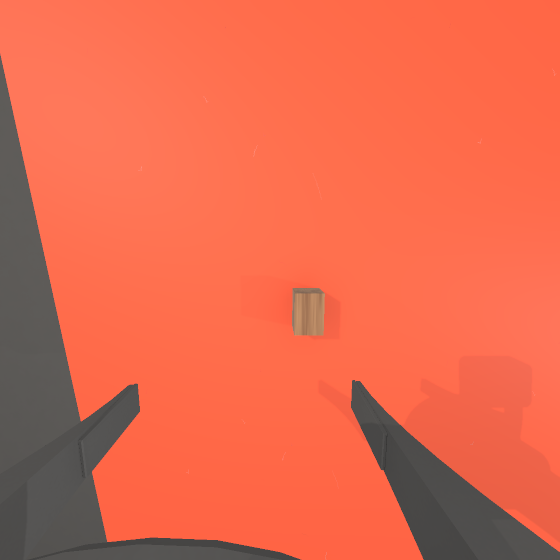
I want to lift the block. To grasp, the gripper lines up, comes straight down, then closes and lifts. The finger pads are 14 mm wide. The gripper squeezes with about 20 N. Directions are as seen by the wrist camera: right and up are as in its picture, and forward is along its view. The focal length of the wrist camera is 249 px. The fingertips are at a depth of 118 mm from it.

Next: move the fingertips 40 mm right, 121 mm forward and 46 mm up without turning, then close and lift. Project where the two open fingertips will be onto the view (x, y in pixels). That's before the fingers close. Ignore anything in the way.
(253, 289) and (357, 288)

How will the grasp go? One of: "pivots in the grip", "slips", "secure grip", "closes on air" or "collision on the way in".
secure grip
